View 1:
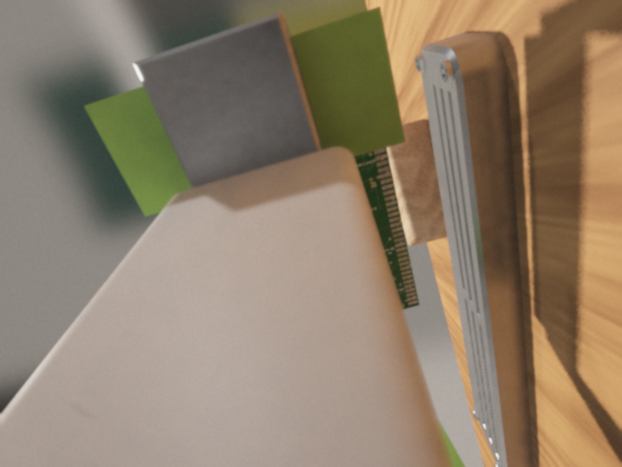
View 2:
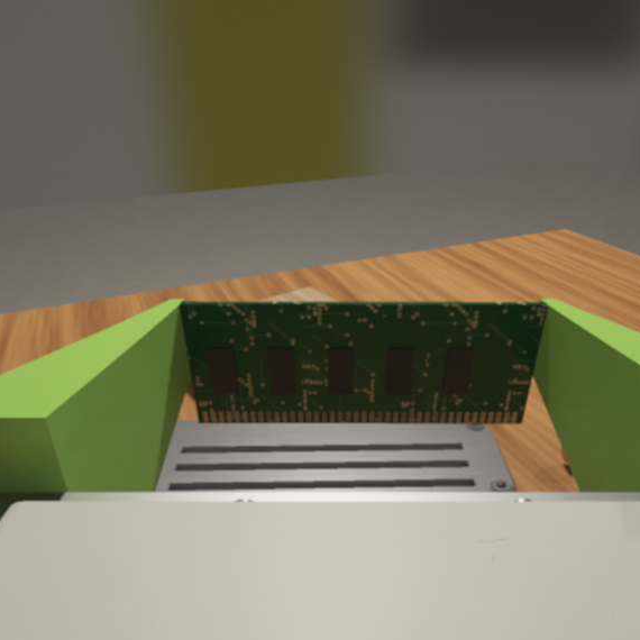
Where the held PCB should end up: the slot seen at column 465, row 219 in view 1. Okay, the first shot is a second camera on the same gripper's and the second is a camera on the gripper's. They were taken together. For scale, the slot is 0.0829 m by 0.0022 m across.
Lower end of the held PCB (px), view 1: [398, 208]
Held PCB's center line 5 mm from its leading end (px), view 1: [384, 212]
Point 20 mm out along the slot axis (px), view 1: [405, 234]
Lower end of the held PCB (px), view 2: [360, 422]
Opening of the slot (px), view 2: [322, 484]
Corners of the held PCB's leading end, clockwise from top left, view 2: [207, 419], [512, 420], [514, 424], [206, 423]
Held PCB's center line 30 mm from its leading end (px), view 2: [363, 319]
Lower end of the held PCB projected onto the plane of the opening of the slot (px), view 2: [359, 482]
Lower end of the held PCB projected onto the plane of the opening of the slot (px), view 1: [461, 191]

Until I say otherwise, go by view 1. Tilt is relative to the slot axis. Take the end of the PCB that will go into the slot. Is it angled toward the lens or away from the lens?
Away from the lens

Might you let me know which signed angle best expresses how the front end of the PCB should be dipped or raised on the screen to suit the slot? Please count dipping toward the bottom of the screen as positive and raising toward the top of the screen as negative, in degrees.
+1.6°

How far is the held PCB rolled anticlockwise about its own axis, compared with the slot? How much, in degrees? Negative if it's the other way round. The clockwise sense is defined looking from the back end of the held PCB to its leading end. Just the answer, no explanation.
-1.1

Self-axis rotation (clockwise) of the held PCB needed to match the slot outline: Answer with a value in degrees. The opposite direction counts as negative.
-1.1

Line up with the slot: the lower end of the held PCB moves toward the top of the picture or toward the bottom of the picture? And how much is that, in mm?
Down, 9.1 mm

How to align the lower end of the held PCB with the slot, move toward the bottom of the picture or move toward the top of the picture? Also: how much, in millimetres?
Down, 9.1 mm

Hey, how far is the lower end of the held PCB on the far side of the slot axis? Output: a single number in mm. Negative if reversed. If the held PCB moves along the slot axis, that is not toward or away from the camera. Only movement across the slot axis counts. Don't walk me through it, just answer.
-4.3

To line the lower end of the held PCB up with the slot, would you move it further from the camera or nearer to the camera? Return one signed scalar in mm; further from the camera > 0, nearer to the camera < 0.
4.3
